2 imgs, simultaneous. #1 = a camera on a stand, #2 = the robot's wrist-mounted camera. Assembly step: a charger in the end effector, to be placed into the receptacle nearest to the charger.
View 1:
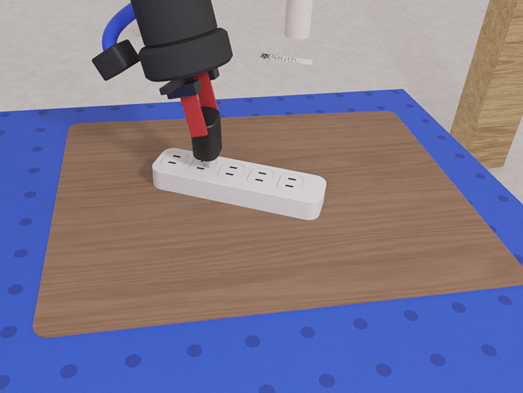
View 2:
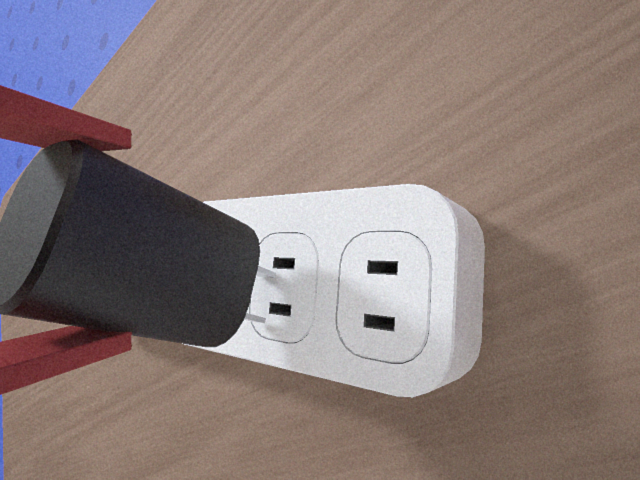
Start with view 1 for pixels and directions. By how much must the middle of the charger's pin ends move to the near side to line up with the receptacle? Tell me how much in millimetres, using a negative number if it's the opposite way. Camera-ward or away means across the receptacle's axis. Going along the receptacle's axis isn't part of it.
+1.5
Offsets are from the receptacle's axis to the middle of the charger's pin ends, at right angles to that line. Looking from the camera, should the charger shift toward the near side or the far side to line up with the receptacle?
Near side
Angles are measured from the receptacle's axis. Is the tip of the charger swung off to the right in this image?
Yes.
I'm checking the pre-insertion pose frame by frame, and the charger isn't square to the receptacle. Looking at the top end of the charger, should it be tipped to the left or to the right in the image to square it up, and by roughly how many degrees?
To the right, about 4°
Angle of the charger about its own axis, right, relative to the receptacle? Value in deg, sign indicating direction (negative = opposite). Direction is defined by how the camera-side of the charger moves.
0
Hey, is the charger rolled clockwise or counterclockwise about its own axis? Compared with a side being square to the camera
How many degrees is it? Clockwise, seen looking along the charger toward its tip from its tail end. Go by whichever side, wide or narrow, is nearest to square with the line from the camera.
Unclear from this view: somewhere between 46° clockwise and 14° clockwise. A closer look or another angle would help.
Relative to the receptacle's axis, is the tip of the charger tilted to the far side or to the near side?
Far side
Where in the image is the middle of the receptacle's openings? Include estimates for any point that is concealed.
[202, 165]
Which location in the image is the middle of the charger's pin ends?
[208, 163]
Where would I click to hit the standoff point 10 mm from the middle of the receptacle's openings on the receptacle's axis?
[202, 156]
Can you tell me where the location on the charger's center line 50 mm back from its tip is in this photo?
[205, 124]
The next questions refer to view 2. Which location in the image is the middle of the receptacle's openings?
[281, 286]
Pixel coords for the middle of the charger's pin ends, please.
[263, 297]
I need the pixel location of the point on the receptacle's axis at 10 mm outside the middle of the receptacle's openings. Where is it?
[256, 284]
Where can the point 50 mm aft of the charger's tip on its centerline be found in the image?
[85, 239]
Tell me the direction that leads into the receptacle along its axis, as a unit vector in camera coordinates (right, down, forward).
[0.59, 0.13, 0.80]
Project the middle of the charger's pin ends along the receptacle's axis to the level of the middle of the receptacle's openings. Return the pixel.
[267, 297]
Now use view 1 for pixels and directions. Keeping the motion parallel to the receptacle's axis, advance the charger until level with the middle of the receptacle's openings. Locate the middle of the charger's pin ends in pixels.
[208, 164]
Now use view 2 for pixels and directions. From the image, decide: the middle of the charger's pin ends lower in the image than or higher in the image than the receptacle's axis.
Lower
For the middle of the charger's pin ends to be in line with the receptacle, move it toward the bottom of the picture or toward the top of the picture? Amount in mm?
Up, 3.3 mm
